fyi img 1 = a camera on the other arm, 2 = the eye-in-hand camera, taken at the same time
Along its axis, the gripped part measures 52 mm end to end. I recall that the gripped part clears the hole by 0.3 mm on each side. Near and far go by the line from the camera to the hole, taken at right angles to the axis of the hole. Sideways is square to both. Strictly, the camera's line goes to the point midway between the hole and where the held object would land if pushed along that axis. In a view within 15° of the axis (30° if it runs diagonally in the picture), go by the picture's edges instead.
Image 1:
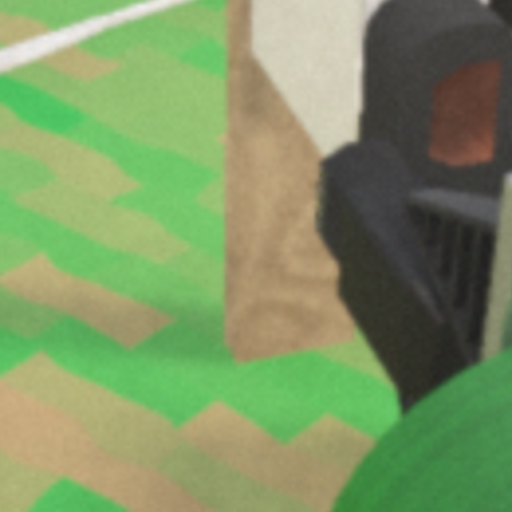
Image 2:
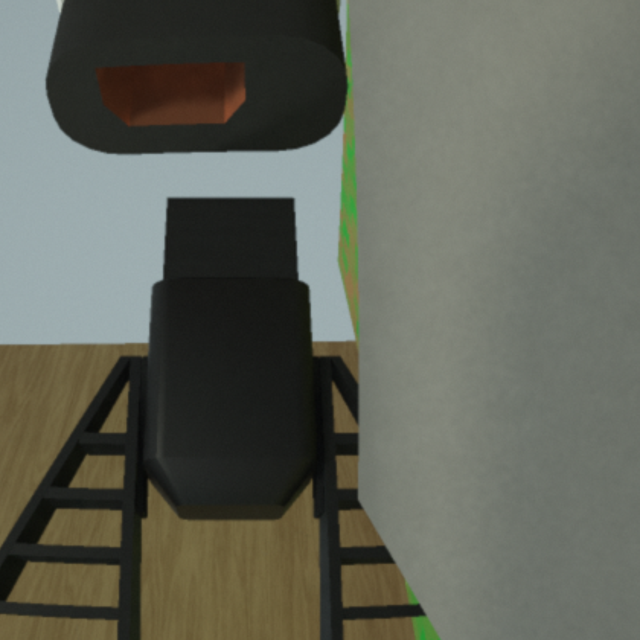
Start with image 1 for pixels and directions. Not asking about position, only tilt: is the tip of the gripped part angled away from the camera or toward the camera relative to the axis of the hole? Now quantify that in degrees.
0 degrees
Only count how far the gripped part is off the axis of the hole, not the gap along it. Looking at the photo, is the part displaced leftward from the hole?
Yes
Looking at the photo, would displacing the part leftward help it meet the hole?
No
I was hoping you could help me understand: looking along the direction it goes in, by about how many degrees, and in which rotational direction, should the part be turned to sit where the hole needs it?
2° counterclockwise
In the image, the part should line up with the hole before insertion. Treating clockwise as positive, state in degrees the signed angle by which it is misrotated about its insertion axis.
+2°
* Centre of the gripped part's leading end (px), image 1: (349, 190)
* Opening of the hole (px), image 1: (464, 116)
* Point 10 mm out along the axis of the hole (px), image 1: (486, 142)
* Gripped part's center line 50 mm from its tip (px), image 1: (458, 348)
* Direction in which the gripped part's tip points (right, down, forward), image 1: [-0.30, -0.45, 0.84]
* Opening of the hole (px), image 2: (172, 95)
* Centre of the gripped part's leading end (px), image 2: (230, 218)
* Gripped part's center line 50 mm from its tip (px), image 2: (230, 502)
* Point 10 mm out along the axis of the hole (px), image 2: (169, 144)
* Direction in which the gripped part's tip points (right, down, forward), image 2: [0.00, -0.91, 0.42]
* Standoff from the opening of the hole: 5.7 mm
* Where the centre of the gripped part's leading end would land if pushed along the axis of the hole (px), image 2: (230, 191)
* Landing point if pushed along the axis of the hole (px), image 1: (338, 174)
